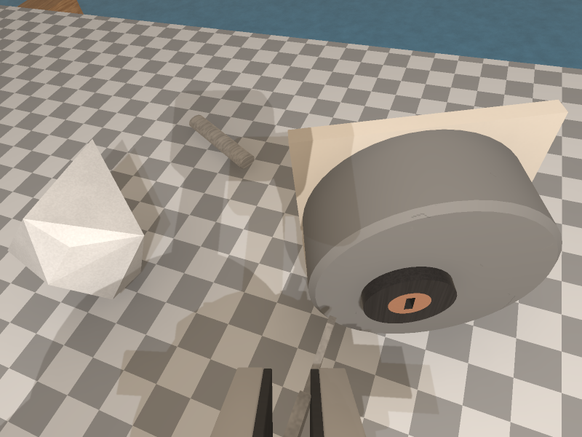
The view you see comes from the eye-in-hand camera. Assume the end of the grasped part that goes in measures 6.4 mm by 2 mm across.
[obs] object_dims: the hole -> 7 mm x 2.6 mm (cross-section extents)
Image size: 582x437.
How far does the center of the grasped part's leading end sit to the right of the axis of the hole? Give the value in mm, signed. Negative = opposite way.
-22.1
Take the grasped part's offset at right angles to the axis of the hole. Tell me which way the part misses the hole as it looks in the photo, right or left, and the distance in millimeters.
Left, 22.1 millimeters
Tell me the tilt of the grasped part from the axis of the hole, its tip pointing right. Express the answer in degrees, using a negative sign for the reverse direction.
25
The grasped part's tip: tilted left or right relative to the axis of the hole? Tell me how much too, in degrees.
Right, 25 degrees
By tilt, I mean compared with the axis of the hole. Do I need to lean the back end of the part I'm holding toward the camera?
Yes.
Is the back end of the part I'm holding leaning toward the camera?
No.
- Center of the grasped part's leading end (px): (332, 317)
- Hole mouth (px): (409, 303)
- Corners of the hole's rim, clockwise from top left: (406, 298), (415, 297), (412, 308), (403, 309)
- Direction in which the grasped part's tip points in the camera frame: [0.35, -0.80, 0.48]
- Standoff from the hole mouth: 2.5 mm
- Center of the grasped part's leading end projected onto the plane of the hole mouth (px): (331, 309)
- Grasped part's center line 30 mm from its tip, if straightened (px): (347, 434)
